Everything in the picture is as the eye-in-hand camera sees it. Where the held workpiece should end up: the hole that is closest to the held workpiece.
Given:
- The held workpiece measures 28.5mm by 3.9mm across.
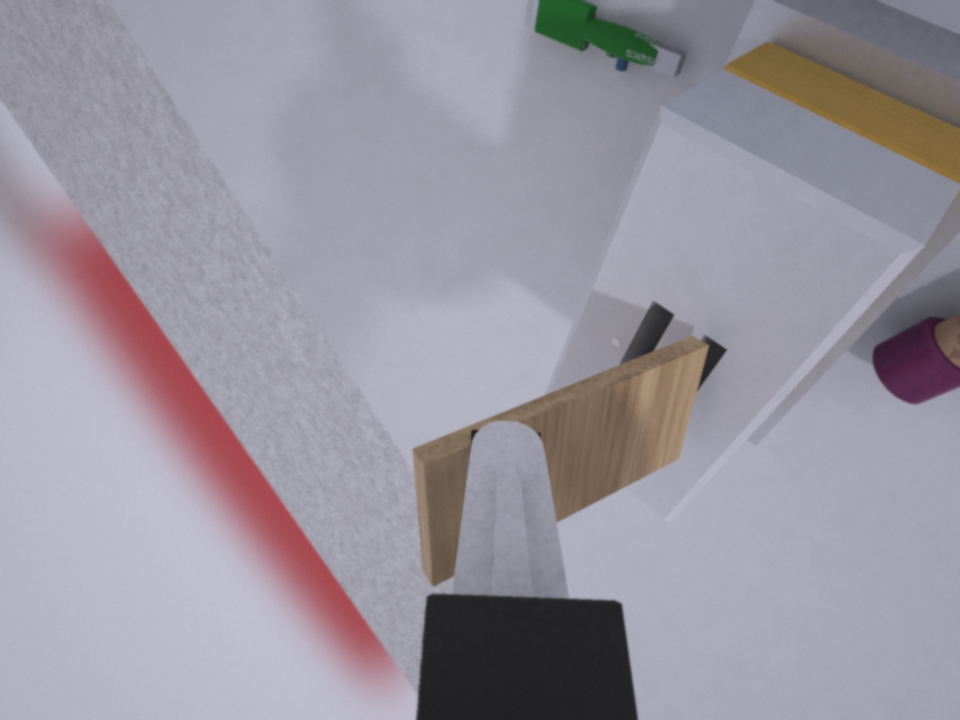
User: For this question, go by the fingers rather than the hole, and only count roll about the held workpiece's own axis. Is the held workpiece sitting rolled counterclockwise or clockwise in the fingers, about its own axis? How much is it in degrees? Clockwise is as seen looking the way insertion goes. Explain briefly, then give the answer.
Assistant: Across its tip, its midline runs from [678, 395] to [693, 405]
Square in the fingers, that would run from [679, 393] to [693, 407]
So it's rolled about 12° counterclockwise
Answer: 12 degrees counterclockwise
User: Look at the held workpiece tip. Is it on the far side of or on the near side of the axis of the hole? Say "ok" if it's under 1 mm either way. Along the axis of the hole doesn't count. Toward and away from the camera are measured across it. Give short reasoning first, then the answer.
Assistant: Tip at [686, 400], hole at [683, 388]
Gap along the axis ≈ 5.1 mm
Pushed straight in, it lands at [698, 386]
Its miss has a component of 10.6 px to the near side
Scale that way ≈ 3.58 px/mm
Offset = 10.6 / 3.58 = 3.0 mm
Answer: Near side
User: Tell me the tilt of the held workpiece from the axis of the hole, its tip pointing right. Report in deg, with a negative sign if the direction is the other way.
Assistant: 18
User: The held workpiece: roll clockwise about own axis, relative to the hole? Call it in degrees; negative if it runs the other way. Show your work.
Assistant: Across its tip, its midline runs from [678, 395] to [693, 405]
Matched to the hole, that would run from [679, 393] to [692, 407]
So it's rolled about 17° counterclockwise
Answer: -17
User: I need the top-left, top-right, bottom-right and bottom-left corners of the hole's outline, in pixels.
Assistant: [704, 334], [727, 349], [666, 434], [647, 421]
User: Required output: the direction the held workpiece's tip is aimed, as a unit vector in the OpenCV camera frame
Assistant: [0.85, -0.30, 0.43]
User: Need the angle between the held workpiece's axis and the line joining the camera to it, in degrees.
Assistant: 49
